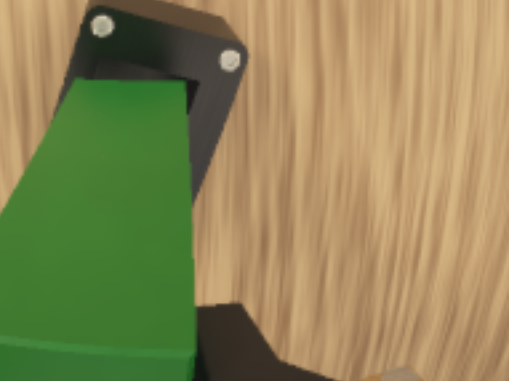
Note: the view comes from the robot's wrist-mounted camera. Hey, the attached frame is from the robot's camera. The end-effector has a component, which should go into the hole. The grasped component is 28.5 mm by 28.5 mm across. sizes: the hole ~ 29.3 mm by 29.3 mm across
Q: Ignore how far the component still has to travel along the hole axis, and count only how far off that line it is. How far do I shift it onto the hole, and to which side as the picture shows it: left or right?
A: 2.0 mm to the right

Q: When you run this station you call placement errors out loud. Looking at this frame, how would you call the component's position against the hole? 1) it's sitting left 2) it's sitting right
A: 1

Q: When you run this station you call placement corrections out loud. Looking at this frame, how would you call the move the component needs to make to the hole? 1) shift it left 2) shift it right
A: 2

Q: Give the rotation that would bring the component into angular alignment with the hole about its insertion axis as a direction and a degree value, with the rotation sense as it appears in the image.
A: clockwise 16 deg

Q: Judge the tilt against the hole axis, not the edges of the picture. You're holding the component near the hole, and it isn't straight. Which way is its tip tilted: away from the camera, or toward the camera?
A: away

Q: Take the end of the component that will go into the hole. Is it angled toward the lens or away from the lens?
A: Away from the lens

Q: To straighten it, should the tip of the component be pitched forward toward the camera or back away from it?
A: The tip should be pitched forward toward the camera.

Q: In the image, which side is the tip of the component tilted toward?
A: Right
